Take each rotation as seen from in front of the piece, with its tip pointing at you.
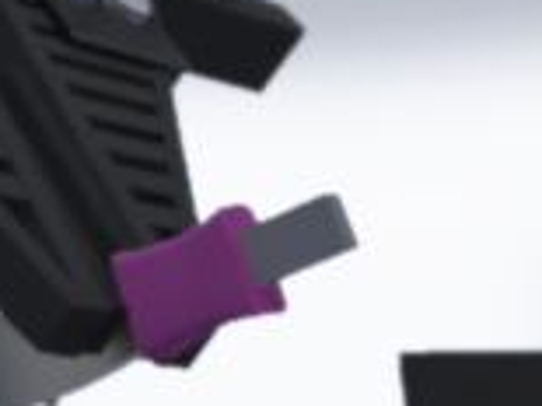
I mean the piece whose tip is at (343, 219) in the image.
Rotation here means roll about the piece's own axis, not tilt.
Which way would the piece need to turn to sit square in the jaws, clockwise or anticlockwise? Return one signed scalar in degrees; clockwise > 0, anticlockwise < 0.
+11
